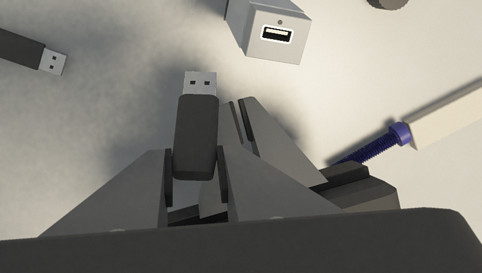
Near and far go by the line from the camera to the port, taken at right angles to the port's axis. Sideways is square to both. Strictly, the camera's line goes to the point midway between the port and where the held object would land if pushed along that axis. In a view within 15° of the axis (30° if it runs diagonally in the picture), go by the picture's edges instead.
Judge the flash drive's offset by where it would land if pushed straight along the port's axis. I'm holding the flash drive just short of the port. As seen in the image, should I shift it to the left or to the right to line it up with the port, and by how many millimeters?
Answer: To the right, 34.6 mm
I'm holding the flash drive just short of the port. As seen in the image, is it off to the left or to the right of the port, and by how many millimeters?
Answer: To the left, 34.6 mm
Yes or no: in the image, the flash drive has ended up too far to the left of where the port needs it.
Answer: Yes
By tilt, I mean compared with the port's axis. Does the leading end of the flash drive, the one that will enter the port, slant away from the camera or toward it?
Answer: toward
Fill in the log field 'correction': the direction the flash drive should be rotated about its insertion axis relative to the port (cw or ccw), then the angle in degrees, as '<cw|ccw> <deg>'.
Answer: cw 12
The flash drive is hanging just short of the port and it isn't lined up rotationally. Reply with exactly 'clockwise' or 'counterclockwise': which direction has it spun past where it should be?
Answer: counterclockwise
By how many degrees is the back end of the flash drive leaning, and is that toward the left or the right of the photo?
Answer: 19°, toward the left.
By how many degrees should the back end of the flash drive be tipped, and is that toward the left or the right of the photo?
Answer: 19°, toward the right.
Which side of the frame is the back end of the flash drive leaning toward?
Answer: Left
